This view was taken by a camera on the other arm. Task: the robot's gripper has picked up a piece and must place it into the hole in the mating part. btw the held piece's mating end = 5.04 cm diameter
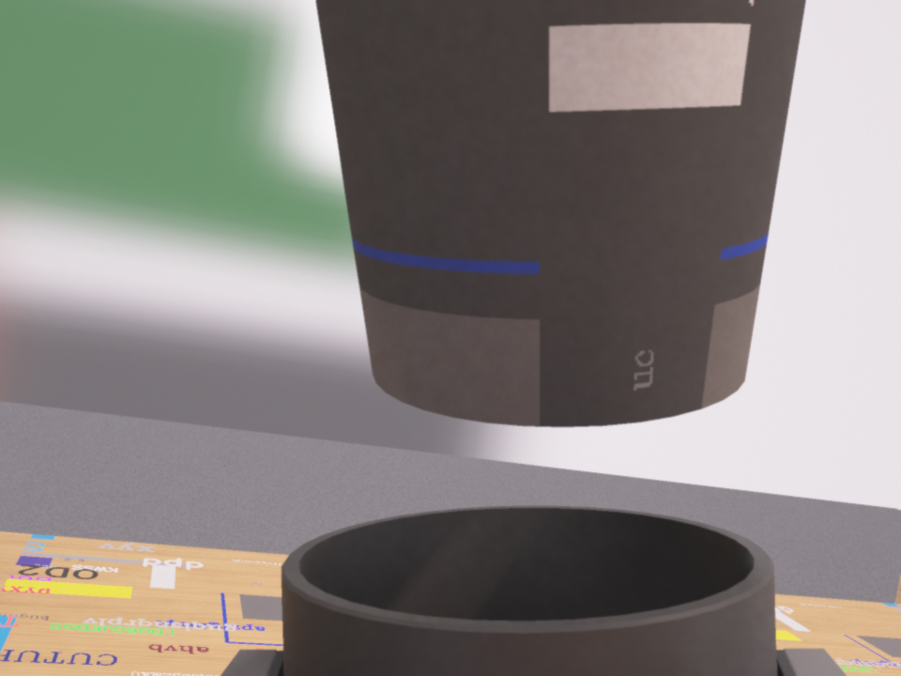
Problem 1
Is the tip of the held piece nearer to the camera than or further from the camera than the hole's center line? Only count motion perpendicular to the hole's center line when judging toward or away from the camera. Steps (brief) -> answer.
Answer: Leading end at (554, 363), hole at (522, 550)
Gap along the axis ≈ 22.8 mm
Pushed straight in, it lands at (559, 527)
Its miss has a component of 22.5 px further from the camera
Scale that way ≈ 1.74 px/mm
Offset = 22.5 / 1.74 = 12.9 mm
So: Further

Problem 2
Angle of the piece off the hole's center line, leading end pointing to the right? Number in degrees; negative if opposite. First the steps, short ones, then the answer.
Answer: Leading end at (554, 363)
30 mm back along its center line: (554, 141)
If it were straight, that would be at (548, 146)
The difference has a component of 4.8 px to the right
At about 7.51 px/mm, that's 4.8 / 7.51 = 0.6 mm
Its tail end leans asin(0.6 / 30) = 1° that way, so its leading end points to the left
So: -1

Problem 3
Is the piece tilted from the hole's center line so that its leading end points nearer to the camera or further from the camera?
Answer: Further

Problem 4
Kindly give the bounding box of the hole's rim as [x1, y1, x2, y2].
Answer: [300, 507, 752, 620]

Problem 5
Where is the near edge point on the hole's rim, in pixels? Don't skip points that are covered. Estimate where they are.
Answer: (517, 620)

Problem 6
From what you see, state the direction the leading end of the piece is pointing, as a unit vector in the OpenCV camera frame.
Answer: [0.03, 0.97, 0.26]

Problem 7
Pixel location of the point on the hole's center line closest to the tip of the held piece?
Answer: (517, 367)
